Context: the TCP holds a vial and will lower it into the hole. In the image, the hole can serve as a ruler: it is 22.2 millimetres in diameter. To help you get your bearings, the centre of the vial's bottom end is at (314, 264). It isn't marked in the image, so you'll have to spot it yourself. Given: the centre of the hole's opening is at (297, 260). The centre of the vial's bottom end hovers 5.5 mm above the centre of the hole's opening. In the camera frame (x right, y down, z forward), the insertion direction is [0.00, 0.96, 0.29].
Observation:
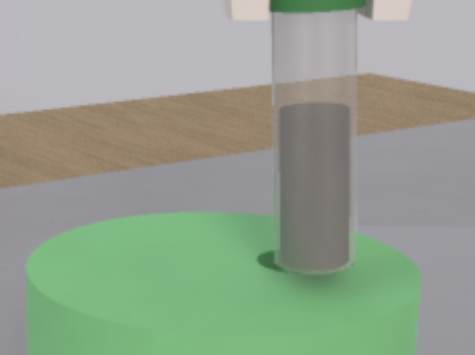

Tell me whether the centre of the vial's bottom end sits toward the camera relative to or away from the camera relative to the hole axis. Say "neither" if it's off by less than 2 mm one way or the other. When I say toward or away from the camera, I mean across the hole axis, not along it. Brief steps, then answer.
Tip at (314, 264), hole at (297, 260)
Gap along the axis ≈ 5.5 mm
Pushed straight in, it lands at (313, 284)
Its miss has a component of 22.7 px toward the camera
Scale that way ≈ 1.17 px/mm
Offset = 22.7 / 1.17 = 19.4 mm
=> Toward
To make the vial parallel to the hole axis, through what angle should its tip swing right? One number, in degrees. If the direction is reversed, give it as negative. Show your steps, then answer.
Tip at (314, 264)
50 mm back along its center line: (314, 71)
If it were straight, that would be at (325, 70)
The difference has a component of 11.8 px left
At about 4.15 px/mm, that's 11.8 / 4.15 = 2.8 mm
Its top leans asin(2.8 / 50) = 3° that way, so its tip points right
=> -3
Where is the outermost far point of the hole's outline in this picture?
(298, 249)
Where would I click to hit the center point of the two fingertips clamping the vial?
(313, 16)
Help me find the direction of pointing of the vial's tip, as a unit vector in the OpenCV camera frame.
[0.06, 0.96, 0.29]
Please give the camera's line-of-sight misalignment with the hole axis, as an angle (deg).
72°
